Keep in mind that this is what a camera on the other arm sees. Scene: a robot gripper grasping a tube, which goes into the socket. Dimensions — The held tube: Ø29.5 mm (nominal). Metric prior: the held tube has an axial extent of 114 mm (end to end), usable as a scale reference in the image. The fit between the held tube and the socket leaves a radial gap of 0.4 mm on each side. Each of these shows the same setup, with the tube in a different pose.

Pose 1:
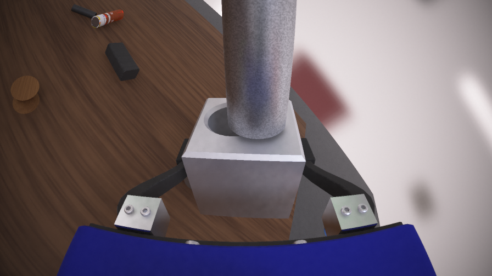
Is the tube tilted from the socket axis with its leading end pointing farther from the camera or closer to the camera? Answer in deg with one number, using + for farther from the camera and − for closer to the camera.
0

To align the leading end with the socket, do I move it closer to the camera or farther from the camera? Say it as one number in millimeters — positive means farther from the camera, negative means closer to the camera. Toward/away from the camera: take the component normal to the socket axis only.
6.4

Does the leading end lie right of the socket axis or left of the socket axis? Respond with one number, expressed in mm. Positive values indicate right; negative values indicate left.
11.3
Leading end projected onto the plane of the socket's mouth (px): (256, 123)
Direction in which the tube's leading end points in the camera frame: [0.01, 0.78, 0.63]

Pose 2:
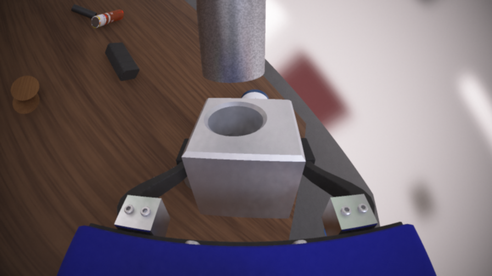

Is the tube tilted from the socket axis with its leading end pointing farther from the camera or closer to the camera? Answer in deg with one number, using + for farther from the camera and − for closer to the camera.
0

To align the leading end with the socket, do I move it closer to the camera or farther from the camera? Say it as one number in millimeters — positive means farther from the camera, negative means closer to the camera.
0.0

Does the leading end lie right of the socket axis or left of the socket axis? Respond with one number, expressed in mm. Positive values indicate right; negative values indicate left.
0.0
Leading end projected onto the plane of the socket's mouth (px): (235, 116)
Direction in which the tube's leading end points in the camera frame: [0.01, 0.78, 0.62]

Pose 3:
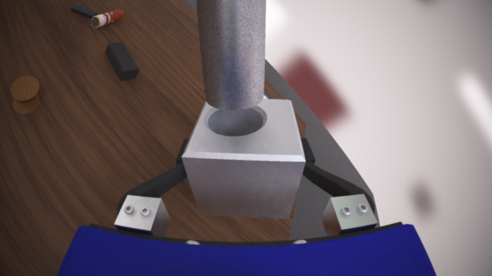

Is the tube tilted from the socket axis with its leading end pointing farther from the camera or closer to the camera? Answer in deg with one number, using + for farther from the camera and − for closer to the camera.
0

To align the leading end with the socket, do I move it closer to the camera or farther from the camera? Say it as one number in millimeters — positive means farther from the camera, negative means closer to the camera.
0.0

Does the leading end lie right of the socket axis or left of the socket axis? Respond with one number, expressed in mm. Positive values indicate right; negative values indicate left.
0.0
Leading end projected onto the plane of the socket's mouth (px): (235, 116)
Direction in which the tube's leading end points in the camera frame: [0.01, 0.78, 0.63]

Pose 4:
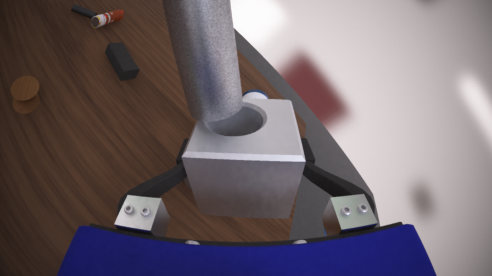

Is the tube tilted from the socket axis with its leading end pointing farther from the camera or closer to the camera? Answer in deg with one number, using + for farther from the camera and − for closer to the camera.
0

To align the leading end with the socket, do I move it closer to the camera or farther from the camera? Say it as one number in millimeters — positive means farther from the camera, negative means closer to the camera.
-4.1

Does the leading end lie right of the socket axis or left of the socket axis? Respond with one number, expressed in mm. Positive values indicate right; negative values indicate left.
-10.0
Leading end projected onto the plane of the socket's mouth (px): (216, 114)
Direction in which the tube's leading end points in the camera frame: [0.10, 0.77, 0.64]

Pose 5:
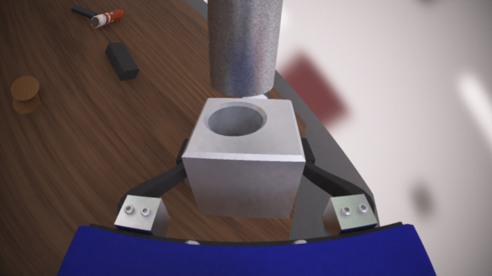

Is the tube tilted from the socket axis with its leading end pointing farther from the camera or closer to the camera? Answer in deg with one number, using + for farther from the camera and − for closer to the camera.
4

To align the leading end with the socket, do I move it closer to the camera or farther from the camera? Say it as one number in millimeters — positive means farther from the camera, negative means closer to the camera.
4.3

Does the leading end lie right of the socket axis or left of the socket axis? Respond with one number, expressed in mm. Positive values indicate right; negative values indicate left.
3.8
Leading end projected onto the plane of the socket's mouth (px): (242, 120)
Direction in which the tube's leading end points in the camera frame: [-0.04, 0.74, 0.67]

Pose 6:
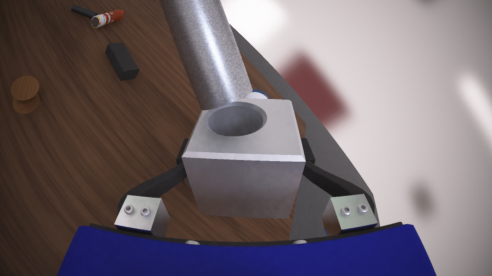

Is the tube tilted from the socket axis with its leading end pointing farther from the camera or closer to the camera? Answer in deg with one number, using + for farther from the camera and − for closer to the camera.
-17

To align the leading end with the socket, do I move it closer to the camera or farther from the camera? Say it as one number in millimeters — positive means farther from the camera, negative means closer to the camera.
-4.3

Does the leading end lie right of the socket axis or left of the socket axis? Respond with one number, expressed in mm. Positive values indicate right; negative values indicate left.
-4.2
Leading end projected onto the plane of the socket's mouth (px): (227, 113)
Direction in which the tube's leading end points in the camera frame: [0.32, 0.87, 0.38]

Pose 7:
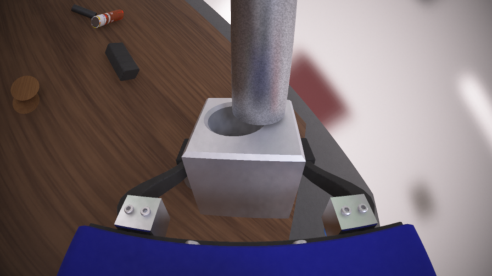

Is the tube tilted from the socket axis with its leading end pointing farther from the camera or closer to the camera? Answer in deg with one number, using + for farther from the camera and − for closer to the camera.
0

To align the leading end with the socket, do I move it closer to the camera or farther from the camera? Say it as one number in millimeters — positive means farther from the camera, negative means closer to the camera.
-5.1

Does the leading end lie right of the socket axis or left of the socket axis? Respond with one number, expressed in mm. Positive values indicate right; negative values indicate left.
12.8
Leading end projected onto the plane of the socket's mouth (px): (258, 111)
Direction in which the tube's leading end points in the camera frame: [-0.01, 0.78, 0.63]
